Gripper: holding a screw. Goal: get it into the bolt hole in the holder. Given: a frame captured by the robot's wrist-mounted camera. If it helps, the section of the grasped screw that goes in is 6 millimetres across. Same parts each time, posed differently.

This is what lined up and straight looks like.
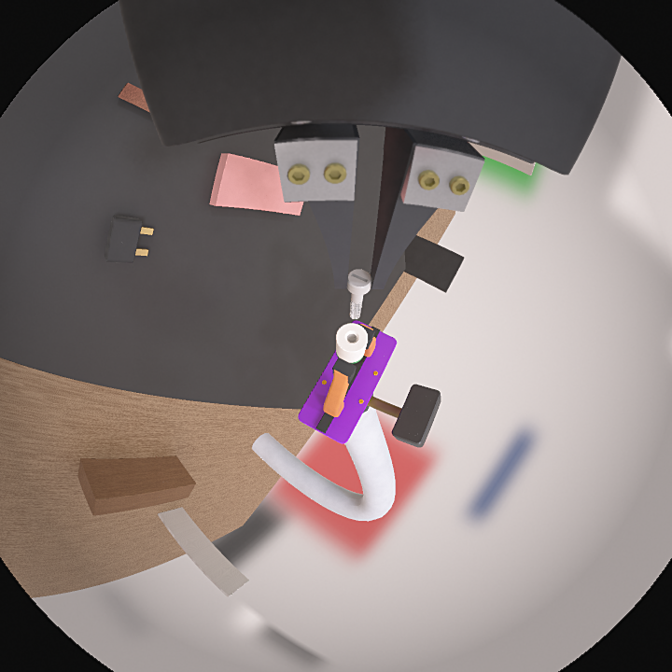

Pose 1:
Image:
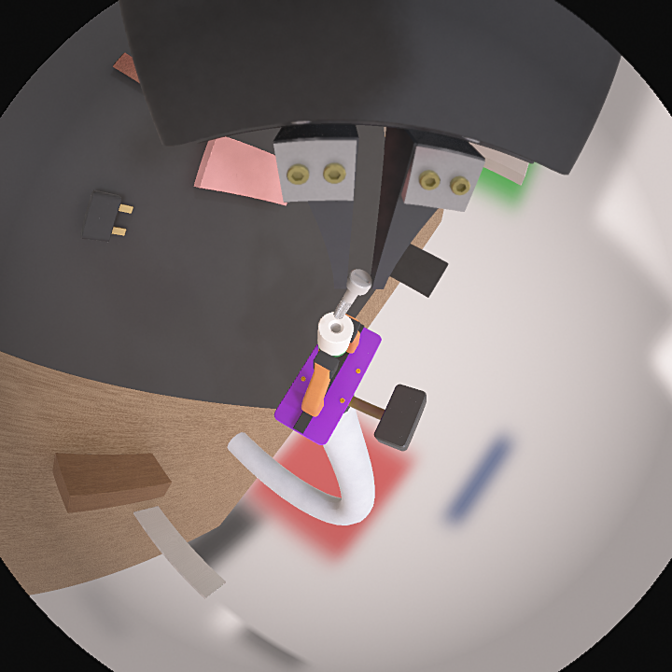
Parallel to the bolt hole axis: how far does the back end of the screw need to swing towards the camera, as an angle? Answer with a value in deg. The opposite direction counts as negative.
3.4

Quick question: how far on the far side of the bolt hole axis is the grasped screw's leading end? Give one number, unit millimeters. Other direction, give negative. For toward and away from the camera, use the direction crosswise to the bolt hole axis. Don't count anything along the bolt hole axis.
0.0

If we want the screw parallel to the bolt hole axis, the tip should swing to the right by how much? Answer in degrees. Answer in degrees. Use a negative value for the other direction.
12.5

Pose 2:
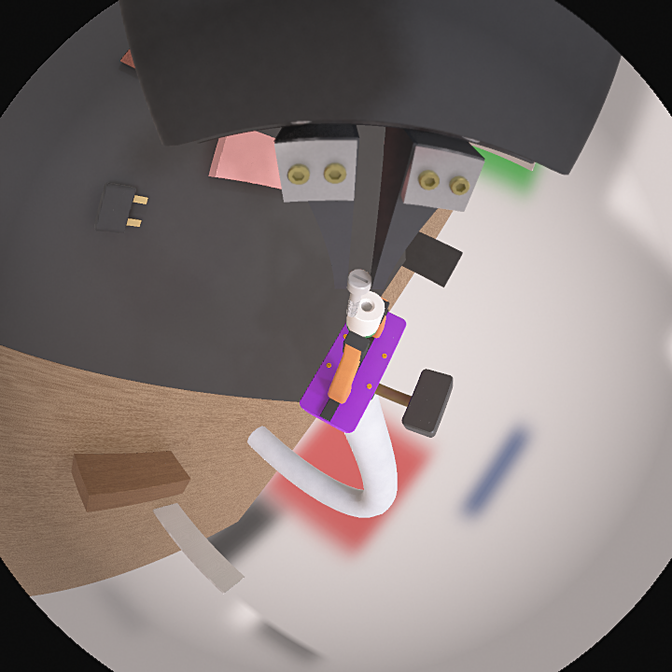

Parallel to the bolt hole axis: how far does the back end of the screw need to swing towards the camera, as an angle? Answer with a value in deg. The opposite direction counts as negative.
-1.4

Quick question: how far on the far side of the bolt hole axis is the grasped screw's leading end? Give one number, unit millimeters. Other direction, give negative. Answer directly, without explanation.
-8.0

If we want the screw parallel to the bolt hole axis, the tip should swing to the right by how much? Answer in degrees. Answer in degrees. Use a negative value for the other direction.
2.7
